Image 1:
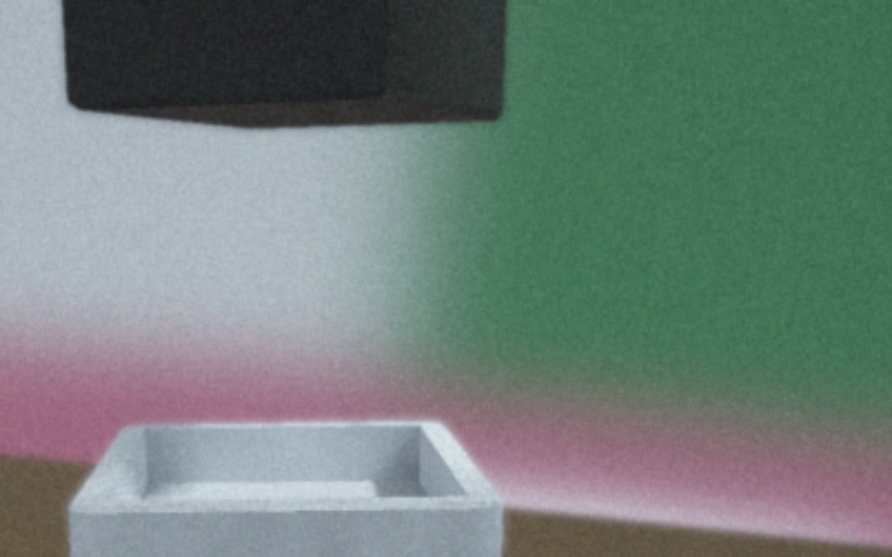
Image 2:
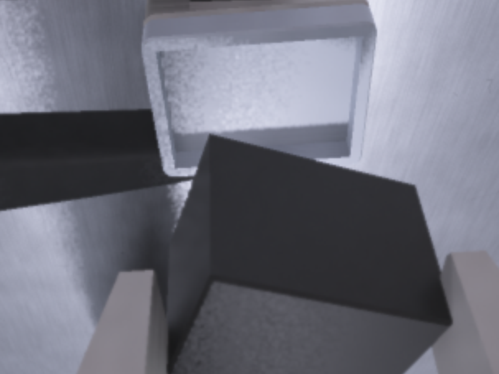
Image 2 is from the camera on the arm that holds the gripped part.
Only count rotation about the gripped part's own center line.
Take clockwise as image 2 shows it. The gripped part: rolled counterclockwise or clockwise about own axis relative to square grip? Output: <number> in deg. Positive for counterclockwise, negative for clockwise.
-21

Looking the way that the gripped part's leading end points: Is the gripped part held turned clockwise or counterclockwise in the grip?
clockwise
